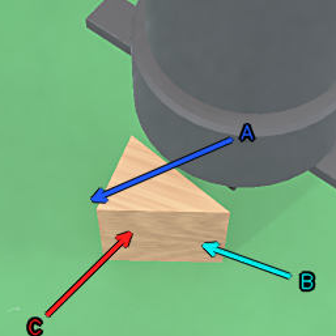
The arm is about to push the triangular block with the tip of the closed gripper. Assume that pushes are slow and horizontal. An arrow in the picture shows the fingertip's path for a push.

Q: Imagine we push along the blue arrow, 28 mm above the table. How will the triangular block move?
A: It slides, and turns counterclockwise by about 40° (seen from above).
